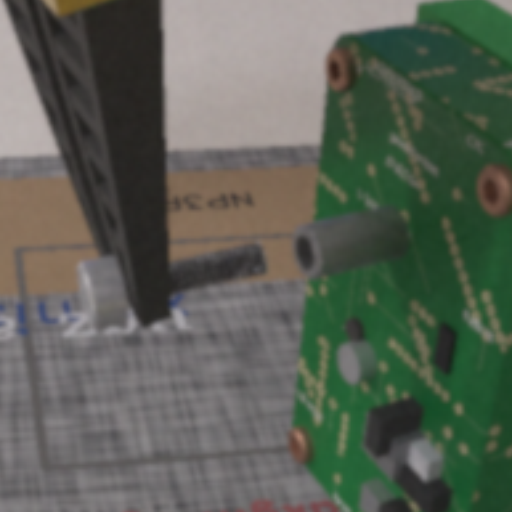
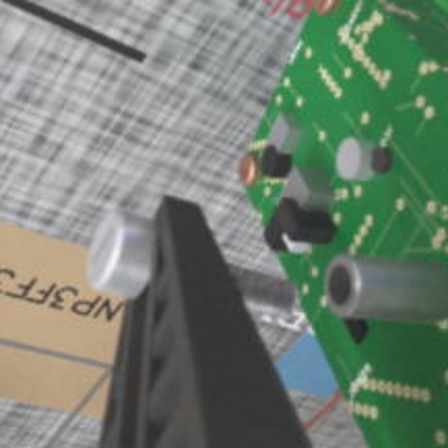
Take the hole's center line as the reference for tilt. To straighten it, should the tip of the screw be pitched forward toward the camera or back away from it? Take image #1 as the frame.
The tip should be pitched back away from the camera.

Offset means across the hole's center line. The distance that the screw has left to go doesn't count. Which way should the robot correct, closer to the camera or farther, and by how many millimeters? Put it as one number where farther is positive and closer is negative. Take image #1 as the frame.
+2.2 mm

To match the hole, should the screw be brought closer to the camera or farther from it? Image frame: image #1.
Farther

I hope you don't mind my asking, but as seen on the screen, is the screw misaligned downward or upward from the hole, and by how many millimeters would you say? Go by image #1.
Upward, 0.6 mm

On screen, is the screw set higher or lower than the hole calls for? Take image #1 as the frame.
higher
